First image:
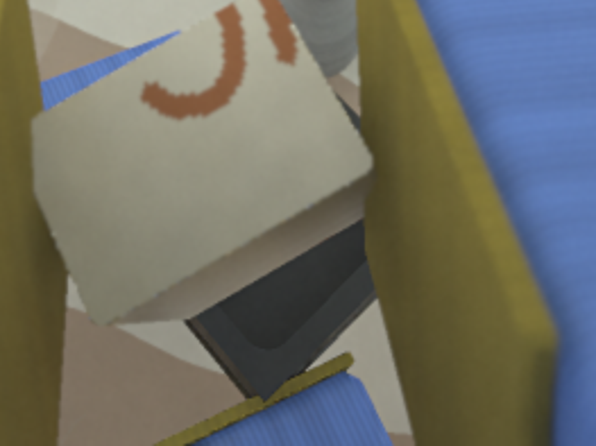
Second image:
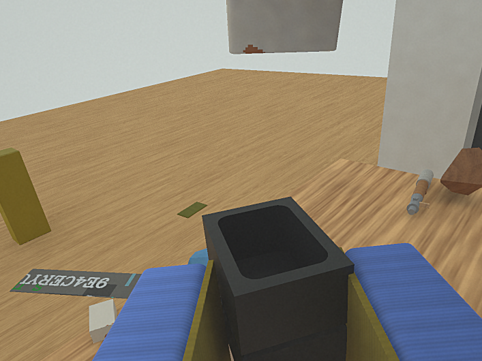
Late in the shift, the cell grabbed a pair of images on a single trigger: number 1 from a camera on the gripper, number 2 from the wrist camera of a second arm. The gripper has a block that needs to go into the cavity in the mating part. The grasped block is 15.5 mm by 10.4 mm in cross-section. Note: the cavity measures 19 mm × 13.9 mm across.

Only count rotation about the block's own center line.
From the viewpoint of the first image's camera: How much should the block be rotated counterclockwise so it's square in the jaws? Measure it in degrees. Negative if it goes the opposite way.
-23
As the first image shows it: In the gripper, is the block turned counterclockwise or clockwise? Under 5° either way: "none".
Counterclockwise
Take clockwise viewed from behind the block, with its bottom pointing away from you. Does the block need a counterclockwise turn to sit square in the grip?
No
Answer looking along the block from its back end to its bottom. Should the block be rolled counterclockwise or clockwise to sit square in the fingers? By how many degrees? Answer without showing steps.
Clockwise, 23°
